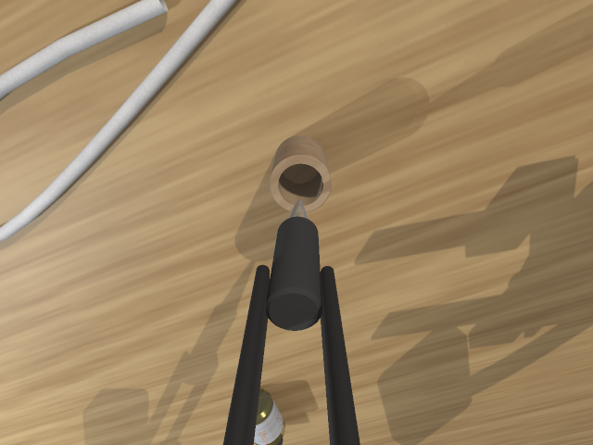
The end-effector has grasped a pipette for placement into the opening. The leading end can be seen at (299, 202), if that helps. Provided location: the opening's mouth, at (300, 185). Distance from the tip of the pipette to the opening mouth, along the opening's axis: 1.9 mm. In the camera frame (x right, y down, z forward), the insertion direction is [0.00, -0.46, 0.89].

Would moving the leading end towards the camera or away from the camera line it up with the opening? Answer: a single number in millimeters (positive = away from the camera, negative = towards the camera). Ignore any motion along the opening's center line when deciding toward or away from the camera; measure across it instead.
-6

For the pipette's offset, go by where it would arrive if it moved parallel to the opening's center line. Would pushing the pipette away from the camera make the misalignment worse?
Yes

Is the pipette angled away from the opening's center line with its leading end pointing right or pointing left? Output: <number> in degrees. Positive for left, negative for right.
-1

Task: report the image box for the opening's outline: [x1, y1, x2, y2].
[278, 163, 323, 205]

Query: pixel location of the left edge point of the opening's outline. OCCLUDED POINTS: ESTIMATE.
(278, 185)

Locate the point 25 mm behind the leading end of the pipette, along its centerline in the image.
(297, 233)

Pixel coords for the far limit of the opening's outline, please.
(300, 205)

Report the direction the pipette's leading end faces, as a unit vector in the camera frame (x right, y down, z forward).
[0.03, -0.46, 0.89]
